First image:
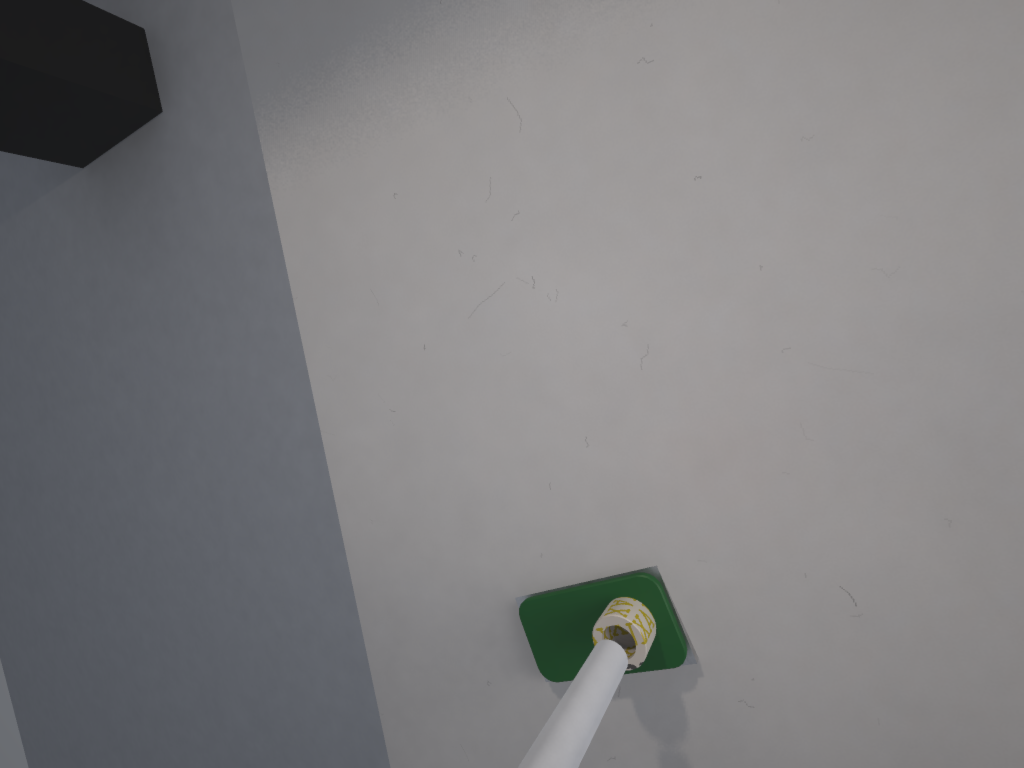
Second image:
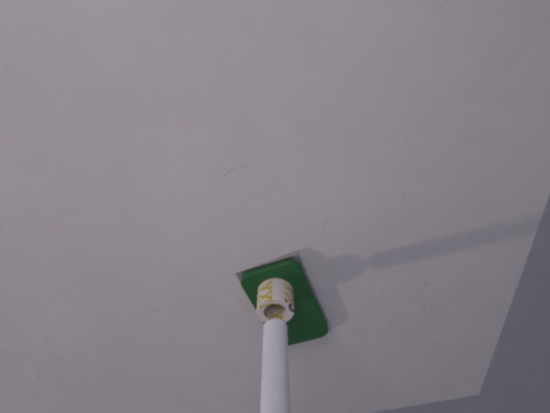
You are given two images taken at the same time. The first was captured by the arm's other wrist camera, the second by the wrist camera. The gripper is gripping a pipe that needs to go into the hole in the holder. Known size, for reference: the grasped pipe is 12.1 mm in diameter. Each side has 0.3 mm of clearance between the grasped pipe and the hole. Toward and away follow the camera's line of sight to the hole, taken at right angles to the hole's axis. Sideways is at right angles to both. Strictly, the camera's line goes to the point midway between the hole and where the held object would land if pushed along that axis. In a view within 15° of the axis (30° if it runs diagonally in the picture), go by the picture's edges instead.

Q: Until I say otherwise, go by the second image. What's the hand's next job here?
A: It's lined up and straight, so slide it straight in.

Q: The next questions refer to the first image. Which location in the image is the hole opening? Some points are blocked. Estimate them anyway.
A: (618, 642)

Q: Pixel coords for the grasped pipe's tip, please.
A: (610, 657)

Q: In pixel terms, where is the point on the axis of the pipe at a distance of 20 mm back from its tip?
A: (591, 691)

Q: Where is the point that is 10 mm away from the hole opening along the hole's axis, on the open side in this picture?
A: (610, 657)

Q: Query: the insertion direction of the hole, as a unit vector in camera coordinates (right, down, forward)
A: [0.48, -0.05, 0.88]

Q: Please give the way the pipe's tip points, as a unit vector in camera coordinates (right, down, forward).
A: [0.48, -0.05, 0.88]

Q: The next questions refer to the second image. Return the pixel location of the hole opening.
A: (275, 312)

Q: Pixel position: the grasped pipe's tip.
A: (275, 327)

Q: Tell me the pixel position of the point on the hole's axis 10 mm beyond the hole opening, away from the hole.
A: (275, 327)

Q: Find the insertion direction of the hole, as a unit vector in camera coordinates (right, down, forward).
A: [-0.01, -0.52, 0.85]

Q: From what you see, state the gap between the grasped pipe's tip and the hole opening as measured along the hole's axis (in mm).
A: 9.5

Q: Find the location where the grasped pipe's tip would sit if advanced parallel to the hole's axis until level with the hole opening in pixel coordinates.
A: (275, 312)

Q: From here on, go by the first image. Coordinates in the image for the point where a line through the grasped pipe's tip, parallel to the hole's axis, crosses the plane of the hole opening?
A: (618, 642)
